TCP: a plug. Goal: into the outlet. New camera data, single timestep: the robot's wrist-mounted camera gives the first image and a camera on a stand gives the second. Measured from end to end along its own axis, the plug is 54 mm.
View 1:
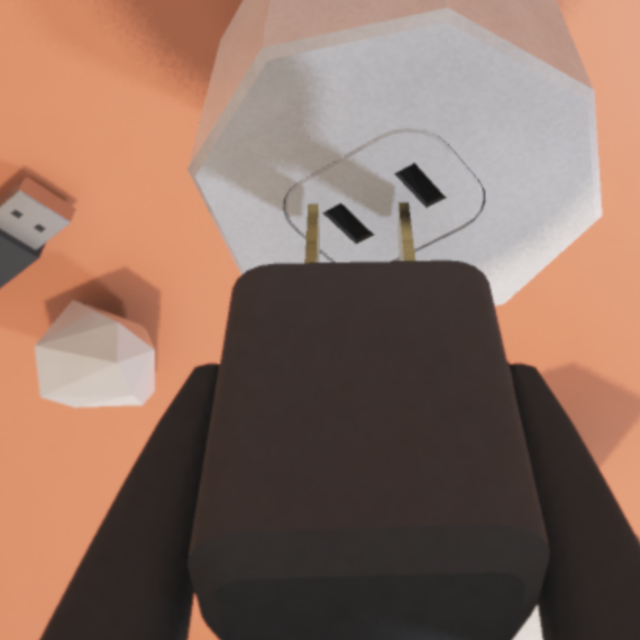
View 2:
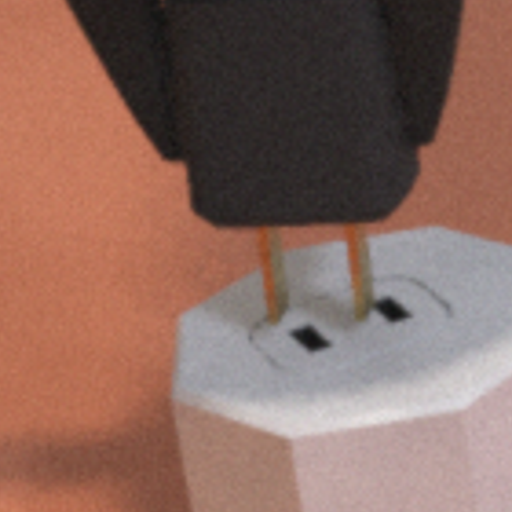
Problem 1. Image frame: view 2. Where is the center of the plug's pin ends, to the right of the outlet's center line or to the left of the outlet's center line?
left
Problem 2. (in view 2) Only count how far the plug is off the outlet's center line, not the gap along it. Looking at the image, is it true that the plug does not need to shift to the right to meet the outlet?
No
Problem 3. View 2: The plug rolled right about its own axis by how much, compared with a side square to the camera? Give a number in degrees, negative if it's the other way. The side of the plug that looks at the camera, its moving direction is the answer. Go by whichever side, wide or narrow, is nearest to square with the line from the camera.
-16
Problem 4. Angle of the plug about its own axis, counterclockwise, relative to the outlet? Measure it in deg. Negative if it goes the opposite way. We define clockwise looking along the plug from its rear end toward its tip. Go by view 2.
-36
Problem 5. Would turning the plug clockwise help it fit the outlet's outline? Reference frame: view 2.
No.
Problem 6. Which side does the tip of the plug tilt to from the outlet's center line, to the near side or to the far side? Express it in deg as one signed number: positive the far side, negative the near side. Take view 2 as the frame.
-4
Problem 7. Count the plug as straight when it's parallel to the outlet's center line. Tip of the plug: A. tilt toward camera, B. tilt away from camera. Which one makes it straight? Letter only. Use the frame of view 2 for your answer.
B
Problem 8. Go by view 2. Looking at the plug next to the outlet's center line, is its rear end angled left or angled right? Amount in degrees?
right, 2 deg
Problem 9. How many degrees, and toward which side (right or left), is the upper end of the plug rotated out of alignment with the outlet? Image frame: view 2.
2° to the right
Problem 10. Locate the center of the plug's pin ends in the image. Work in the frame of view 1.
[358, 218]
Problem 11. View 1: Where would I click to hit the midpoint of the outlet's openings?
[383, 205]
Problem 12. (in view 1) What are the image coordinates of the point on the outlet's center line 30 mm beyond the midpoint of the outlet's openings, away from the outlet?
[391, 386]
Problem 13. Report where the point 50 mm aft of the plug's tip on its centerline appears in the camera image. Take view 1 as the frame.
[369, 576]
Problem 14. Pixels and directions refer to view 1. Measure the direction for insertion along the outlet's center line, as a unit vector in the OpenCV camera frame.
[-0.01, -0.64, 0.77]
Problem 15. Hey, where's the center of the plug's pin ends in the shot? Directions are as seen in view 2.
[322, 316]
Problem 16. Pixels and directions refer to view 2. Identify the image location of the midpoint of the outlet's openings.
[350, 324]
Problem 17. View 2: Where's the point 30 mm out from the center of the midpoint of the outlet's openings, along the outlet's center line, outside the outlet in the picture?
[320, 136]
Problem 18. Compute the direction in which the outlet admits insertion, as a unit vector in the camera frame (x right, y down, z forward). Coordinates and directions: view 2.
[0.09, 0.94, 0.34]
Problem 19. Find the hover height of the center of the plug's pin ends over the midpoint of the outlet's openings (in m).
0.0019 m
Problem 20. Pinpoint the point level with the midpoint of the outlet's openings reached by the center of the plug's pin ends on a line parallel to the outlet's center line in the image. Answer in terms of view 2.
[324, 327]
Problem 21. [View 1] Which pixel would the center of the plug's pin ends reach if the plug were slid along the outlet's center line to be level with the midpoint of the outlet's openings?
[358, 209]
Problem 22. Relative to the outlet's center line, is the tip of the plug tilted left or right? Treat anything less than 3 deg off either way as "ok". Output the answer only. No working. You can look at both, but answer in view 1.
ok
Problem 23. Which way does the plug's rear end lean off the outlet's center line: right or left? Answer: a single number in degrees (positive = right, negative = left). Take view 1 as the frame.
1
